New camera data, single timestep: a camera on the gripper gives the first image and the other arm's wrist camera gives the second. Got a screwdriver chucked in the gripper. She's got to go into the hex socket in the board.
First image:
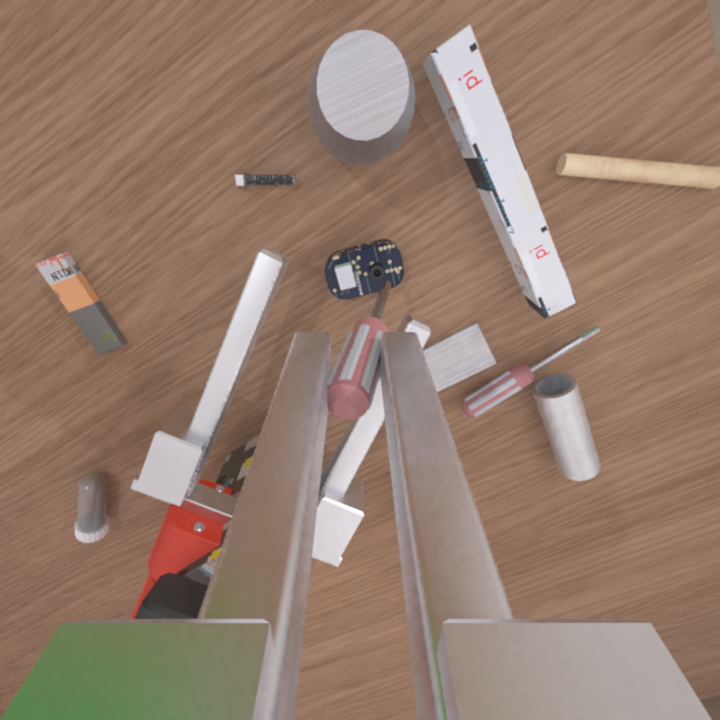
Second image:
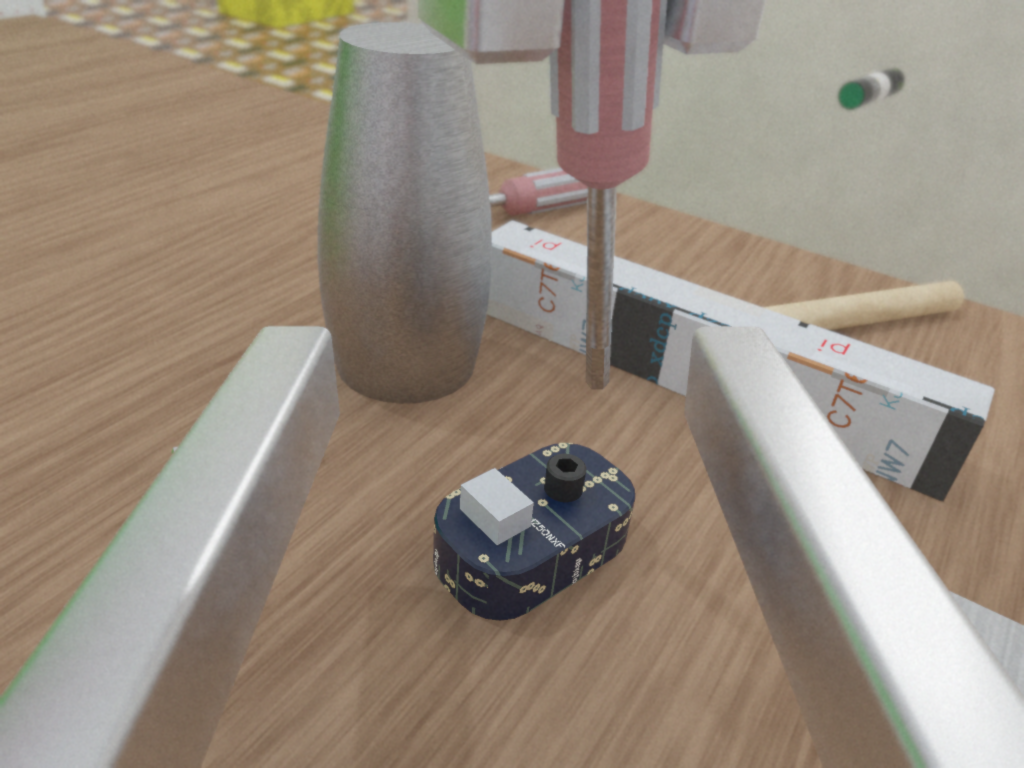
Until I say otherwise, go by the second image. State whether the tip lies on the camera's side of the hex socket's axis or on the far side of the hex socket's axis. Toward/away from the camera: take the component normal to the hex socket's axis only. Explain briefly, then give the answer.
The second image: tip at (597, 382), hex socket at (566, 465)
The first image: tip at (387, 284), hex socket at (377, 273)
Let g be the gap along the axis, d the offset away from the second image's camera, and s the offset to the right in the second image
s ≈ 3.0 mm
In the second image it looks 14.7 mm out along the axis: 0.75 g + 0.66 d - 0.01 s = 14.7
In the first image it looks 5.5 mm out along the axis: 0.26 g - 0.67 d + 0.7 s = 5.5
Solving: g = 18.0 mm, d = 1.9 mm
Final answer: Far side

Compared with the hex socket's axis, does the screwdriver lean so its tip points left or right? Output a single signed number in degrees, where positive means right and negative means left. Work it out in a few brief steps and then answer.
Tip at (597, 382)
50 mm back along its center line: (603, 110)
If it were straight, that would be at (647, 83)
The difference has a component of 38.0 px left
At about 7.69 px/mm, that's 38.0 / 7.69 = 4.9 mm
Its rear end leans asin(4.9 / 50) = 6° that way, so its tip points right
Final answer: 6

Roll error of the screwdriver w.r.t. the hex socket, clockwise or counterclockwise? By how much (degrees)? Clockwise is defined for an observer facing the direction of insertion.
15° clockwise

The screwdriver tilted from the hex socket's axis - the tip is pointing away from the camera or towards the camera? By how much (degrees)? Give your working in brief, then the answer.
If it were straight, the screwdriver would be seen about 55° from end-on
It's seen about 43° from end-on
Its rear end leans 55 - 43 = 12° towards the camera, so its tip points away from the camera
Final answer: 12° away
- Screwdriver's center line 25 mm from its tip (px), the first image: (378, 309)
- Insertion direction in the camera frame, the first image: [0.00, -0.45, 0.89]
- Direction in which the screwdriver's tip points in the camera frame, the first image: [0.20, -0.54, 0.82]
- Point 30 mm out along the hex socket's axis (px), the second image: (587, 325)
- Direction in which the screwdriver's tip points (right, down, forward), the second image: [0.06, 0.69, 0.72]
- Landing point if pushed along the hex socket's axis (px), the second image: (584, 461)
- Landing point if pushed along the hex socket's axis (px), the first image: (384, 273)

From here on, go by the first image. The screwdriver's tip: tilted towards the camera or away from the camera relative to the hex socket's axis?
Towards

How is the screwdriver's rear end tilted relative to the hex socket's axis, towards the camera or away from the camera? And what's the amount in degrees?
4° away
